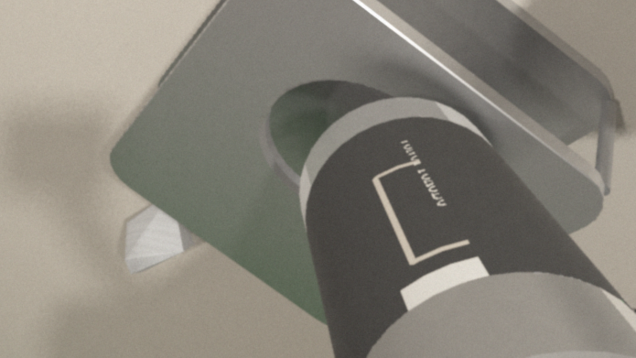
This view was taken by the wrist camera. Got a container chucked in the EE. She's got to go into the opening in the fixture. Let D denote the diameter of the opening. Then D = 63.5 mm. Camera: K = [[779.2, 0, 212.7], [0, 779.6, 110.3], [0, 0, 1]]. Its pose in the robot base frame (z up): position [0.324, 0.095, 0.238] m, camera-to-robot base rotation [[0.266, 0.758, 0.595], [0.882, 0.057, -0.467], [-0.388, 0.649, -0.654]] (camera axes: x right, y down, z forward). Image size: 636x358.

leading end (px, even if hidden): [395, 186]
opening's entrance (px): [349, 155]
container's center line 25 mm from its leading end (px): [414, 225]
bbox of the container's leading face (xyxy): [306, 101, 486, 264]
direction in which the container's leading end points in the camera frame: [0.00, -0.35, 0.94]
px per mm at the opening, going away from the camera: 1.9
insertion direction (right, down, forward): [0.39, -0.65, 0.65]
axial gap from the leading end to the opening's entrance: 18.1 mm
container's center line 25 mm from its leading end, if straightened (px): [375, 247]
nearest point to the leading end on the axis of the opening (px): [334, 192]
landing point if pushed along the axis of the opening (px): [408, 147]
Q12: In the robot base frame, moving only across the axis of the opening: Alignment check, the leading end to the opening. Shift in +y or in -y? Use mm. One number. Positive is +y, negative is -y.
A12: -21.2
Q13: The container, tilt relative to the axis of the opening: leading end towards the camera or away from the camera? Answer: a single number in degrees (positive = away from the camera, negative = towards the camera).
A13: 28
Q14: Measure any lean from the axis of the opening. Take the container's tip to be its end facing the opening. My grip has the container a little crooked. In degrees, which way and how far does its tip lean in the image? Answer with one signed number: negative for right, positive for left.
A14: 18°
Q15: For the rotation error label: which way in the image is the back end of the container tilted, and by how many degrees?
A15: Right, 18°
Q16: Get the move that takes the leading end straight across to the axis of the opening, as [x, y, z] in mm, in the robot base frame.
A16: [6.1, -21.2, 0.0]
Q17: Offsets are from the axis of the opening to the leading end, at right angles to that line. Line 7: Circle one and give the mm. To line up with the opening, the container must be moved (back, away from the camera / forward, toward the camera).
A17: Back, away from the camera, 13.6 mm
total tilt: 33 degrees
